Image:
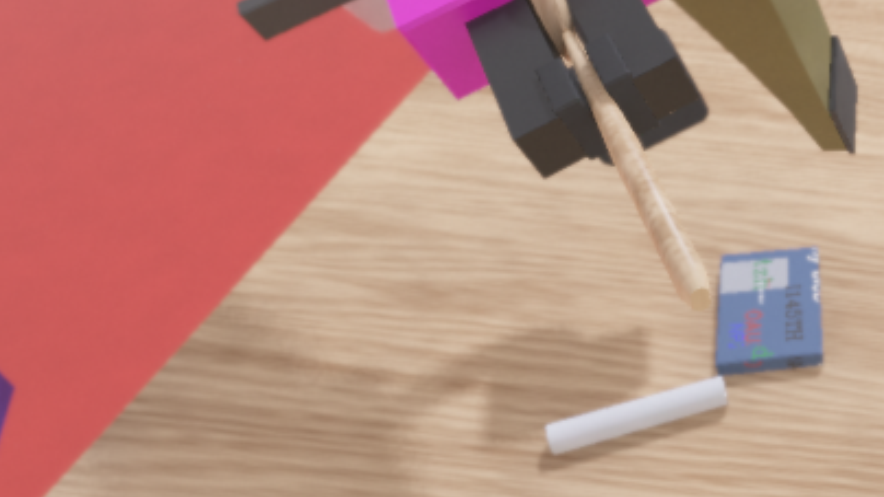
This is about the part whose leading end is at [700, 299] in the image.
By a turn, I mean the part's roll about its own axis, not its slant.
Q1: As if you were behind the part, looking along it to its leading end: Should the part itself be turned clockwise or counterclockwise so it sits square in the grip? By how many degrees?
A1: clockwise, 15 degrees
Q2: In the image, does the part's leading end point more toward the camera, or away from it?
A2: toward
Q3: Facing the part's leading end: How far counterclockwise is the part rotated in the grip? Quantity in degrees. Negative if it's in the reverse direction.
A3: -15
